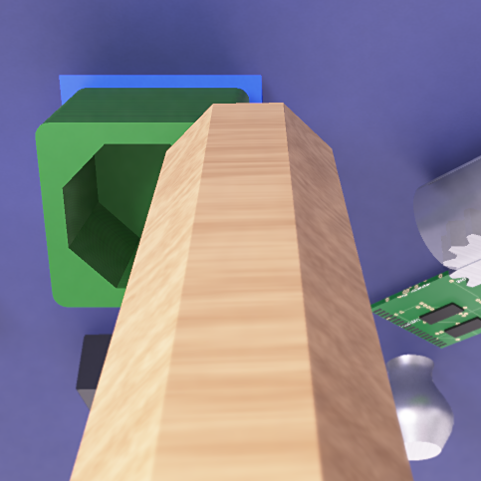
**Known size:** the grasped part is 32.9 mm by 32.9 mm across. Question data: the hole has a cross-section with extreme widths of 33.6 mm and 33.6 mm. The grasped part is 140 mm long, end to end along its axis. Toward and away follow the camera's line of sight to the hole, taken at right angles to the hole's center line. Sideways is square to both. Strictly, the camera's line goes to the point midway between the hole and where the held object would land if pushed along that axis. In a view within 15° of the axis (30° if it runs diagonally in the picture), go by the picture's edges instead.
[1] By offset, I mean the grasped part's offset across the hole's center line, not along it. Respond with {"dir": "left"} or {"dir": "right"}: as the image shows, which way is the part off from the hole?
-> {"dir": "right"}
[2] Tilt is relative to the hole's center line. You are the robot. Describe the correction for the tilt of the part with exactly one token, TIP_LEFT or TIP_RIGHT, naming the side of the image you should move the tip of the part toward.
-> TIP_RIGHT
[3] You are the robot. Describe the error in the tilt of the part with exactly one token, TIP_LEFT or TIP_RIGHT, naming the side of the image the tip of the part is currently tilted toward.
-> TIP_LEFT
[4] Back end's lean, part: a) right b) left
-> a
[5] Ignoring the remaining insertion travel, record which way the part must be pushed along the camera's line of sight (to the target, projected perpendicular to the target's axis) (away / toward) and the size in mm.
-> Away, 20 mm
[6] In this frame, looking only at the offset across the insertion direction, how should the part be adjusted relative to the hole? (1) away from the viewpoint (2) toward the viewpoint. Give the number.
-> 1
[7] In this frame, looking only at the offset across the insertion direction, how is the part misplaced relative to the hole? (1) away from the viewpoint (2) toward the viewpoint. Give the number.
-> 2
